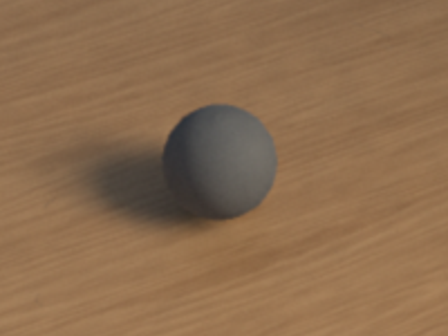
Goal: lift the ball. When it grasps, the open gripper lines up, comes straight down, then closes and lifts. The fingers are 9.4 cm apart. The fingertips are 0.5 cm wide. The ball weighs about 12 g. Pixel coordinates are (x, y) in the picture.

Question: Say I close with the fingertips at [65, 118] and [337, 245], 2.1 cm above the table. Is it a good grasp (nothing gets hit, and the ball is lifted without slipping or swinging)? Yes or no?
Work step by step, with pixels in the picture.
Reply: Way in: clear.
The fingers overlap it by 0.9 cm from their tips.
They meet a corner or a slope.
That's too steep for friction to hold.
Answer: No
